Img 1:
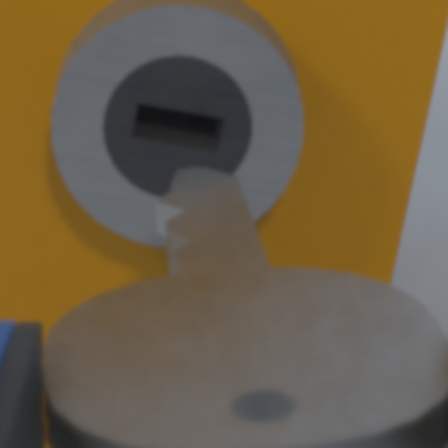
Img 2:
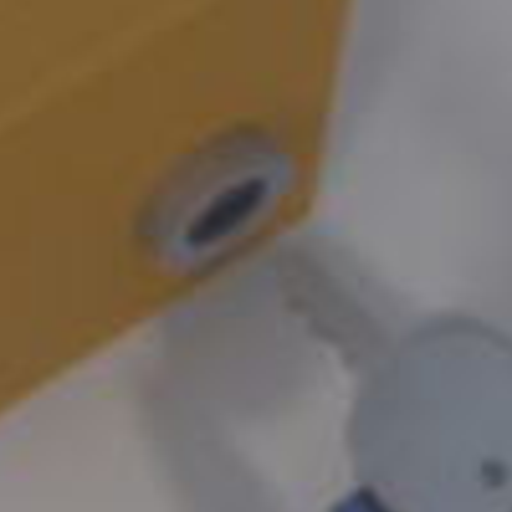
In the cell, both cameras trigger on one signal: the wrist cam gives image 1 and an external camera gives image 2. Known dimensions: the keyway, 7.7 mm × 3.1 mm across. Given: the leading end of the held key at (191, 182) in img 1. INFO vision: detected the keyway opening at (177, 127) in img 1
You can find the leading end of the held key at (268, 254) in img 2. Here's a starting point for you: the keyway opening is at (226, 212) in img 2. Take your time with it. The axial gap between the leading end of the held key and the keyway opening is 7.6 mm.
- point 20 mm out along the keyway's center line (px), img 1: (178, 224)
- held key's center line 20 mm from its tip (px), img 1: (218, 277)
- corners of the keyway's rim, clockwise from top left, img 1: (137, 102), (224, 118), (217, 151), (131, 136)
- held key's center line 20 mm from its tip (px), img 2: (369, 353)
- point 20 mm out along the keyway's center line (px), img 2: (316, 323)
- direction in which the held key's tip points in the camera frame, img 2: [-0.65, -0.67, 0.36]
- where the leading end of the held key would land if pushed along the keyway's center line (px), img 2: (234, 212)
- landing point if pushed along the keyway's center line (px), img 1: (190, 147)
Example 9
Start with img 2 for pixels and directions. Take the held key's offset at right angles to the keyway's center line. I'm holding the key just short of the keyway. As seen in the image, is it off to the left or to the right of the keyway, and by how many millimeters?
To the right, 0.8 mm
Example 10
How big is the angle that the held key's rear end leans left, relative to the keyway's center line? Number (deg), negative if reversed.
-6
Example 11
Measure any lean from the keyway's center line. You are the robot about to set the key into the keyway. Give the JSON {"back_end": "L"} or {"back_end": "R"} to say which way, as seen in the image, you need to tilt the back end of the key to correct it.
{"back_end": "L"}
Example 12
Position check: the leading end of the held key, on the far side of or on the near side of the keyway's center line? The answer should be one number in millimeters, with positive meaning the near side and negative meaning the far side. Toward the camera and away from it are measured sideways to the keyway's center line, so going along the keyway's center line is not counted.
-2.0
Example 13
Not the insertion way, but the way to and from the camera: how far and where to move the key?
2.0 mm closer to the camera
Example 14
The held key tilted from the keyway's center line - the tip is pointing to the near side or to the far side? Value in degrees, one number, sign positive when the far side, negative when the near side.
3
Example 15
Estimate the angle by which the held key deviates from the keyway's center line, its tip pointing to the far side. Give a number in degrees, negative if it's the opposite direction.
3
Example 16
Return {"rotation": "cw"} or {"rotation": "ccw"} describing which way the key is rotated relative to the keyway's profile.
{"rotation": "ccw"}
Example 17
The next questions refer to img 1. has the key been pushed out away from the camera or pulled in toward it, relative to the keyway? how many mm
pushed out away from the camera, 1.9 mm
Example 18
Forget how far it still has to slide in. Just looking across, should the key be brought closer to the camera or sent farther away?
closer
